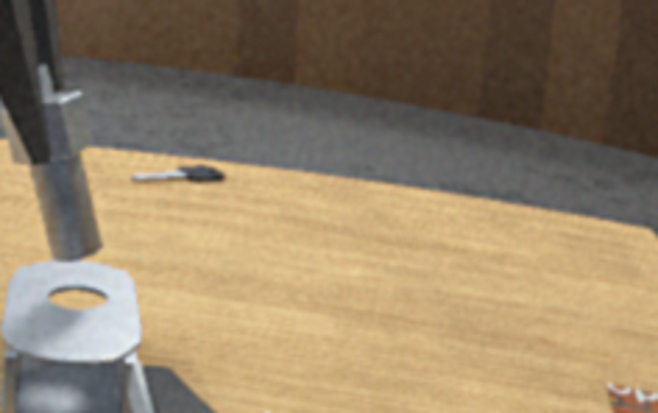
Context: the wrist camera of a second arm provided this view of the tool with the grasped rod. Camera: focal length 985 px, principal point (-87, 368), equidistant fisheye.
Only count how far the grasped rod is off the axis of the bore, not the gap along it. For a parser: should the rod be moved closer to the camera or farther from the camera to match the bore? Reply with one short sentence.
It should be moved closer to the camera.
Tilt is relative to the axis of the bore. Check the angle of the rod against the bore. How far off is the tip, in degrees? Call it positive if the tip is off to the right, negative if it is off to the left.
+15°
